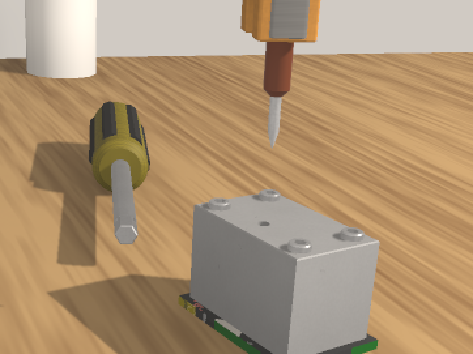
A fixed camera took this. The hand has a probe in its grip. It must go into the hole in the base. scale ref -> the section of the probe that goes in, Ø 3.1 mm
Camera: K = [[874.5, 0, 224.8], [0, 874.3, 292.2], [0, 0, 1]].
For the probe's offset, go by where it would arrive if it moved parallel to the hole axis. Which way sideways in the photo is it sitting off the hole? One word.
right
